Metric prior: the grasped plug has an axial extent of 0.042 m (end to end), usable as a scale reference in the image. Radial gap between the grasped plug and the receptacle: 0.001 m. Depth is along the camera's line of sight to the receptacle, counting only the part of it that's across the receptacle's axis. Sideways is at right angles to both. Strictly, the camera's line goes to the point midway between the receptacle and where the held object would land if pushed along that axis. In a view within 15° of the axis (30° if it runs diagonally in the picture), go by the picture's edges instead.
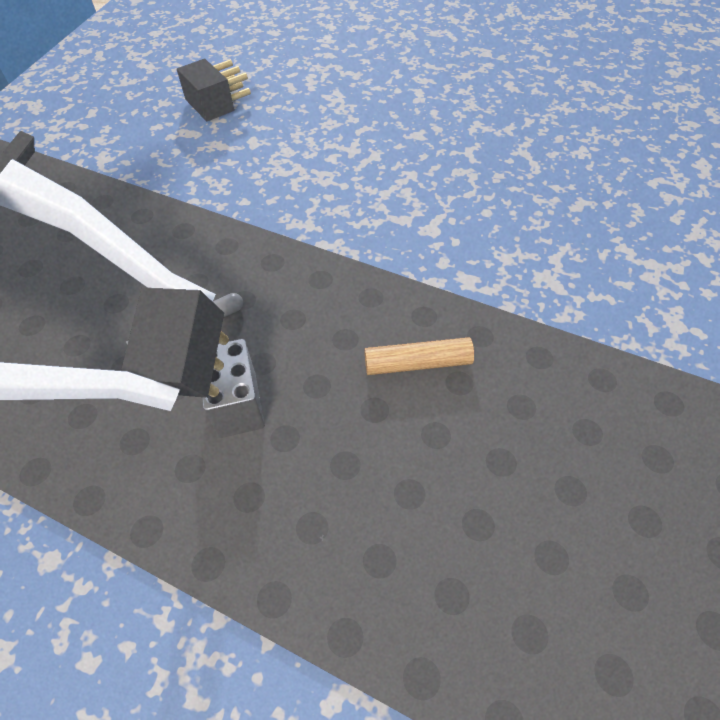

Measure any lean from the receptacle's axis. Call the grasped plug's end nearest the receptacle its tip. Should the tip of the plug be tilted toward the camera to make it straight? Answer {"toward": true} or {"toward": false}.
{"toward": true}
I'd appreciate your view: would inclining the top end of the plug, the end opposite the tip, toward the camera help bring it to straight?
No
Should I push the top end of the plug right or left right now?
Right
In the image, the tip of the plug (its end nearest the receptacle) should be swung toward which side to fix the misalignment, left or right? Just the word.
left
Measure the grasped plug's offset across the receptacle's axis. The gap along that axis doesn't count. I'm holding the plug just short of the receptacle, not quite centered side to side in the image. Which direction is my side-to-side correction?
Rightward.
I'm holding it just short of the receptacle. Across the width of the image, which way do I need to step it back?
To the right.
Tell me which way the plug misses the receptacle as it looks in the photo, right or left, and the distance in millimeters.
Left, 6 millimeters
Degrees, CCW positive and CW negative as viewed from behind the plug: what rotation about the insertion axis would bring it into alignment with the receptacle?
23°
